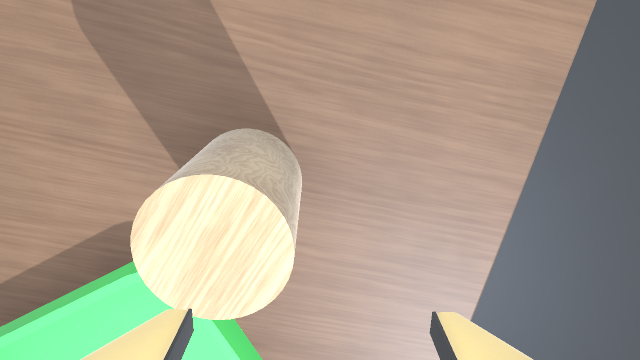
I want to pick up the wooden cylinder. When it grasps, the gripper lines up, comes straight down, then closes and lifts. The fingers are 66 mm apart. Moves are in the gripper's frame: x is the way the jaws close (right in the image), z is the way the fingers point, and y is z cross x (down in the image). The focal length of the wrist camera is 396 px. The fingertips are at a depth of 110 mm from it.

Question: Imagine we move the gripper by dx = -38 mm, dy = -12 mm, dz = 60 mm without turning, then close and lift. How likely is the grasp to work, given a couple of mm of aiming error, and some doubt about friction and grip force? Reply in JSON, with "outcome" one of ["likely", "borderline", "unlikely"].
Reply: {"outcome": "likely"}
